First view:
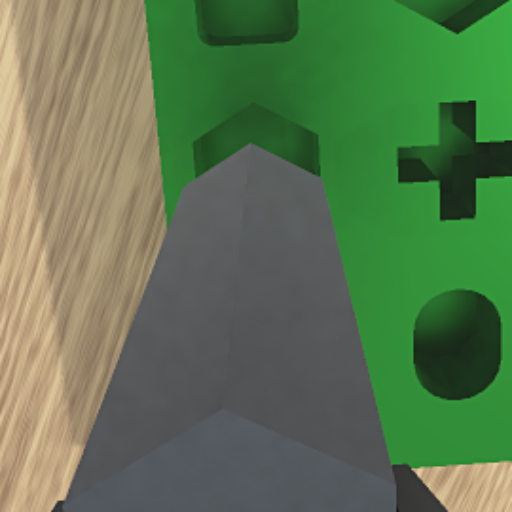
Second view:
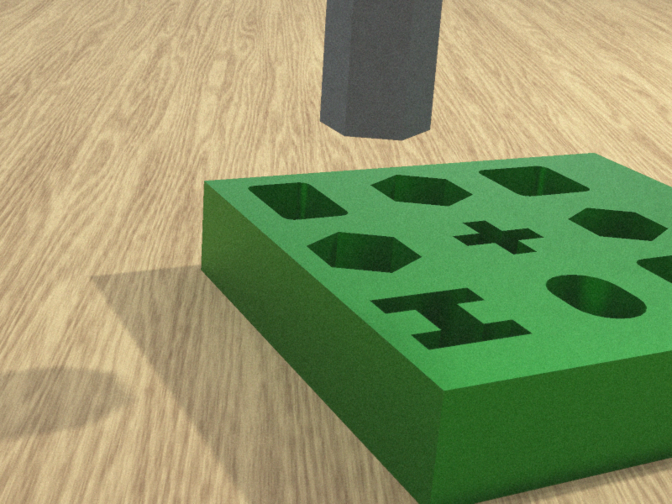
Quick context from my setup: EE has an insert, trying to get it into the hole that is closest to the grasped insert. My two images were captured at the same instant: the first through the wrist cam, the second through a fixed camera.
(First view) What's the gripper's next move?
It's lined up and straight, so guide it straight in.

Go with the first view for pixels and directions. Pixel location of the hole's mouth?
[257, 174]

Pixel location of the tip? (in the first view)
[255, 220]

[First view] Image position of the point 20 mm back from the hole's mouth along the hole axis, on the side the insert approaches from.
[258, 194]

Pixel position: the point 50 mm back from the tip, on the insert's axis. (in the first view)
[250, 314]

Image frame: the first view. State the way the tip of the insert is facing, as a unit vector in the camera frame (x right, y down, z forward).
[-0.03, -0.30, 0.95]

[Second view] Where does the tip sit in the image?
[374, 125]

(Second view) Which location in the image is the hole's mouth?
[363, 251]

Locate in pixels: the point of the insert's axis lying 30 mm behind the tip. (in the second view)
[383, 17]

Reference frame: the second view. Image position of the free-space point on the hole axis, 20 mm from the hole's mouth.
[369, 186]

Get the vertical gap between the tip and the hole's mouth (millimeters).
38 mm

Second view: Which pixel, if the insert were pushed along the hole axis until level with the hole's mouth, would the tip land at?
[363, 252]

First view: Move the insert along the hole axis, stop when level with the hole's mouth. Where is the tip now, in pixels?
[255, 177]

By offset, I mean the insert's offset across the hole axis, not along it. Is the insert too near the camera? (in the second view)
Yes

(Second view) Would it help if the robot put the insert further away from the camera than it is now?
Yes
